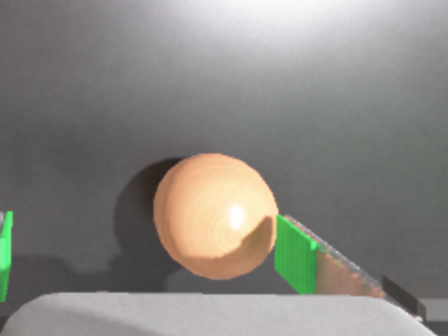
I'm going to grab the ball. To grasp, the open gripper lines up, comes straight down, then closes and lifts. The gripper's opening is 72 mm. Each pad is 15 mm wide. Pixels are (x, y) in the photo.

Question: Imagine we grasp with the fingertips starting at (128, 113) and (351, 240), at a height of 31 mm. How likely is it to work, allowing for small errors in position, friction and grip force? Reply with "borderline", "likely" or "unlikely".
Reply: unlikely
